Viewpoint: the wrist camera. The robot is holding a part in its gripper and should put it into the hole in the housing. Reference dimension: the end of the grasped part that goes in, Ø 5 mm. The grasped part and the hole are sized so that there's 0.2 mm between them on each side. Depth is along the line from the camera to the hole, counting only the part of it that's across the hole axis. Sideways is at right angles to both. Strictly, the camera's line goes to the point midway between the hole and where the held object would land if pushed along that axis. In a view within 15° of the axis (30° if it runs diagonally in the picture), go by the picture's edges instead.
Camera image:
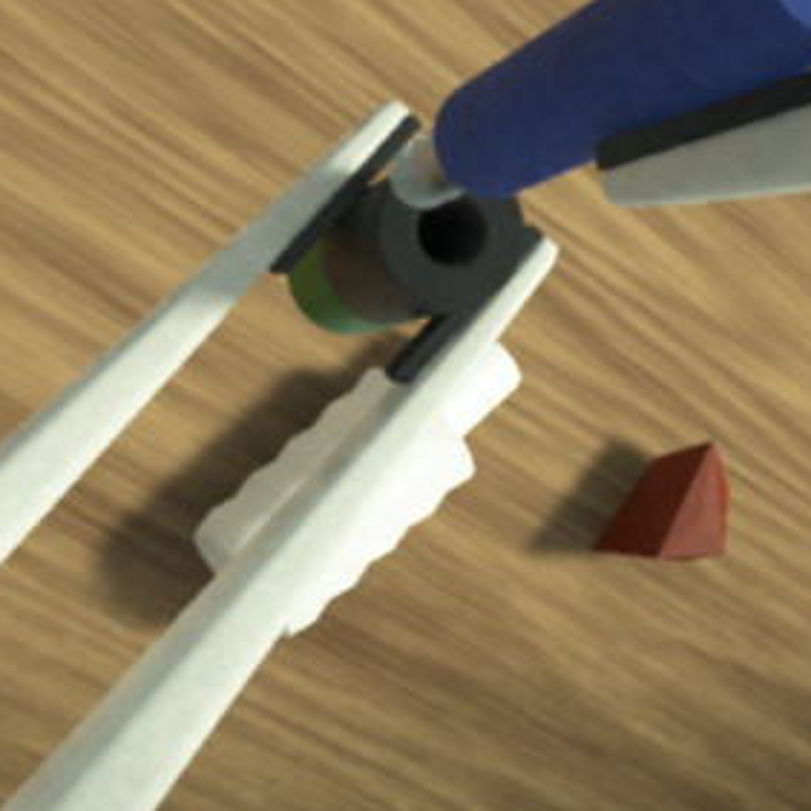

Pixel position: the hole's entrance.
(450, 230)

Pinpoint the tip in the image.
(421, 175)

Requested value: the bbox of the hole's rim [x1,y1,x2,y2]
[416, 196, 484, 265]

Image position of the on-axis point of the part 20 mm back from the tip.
(520, 122)

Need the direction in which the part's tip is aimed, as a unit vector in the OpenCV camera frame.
[-0.07, 0.06, 1.00]

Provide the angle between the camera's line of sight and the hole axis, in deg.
20

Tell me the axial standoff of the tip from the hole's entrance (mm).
6

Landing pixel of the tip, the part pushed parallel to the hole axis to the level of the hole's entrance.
(397, 187)

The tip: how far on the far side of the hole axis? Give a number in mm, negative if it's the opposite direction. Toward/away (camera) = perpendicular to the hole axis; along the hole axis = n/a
-2

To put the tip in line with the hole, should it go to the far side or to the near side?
Far side
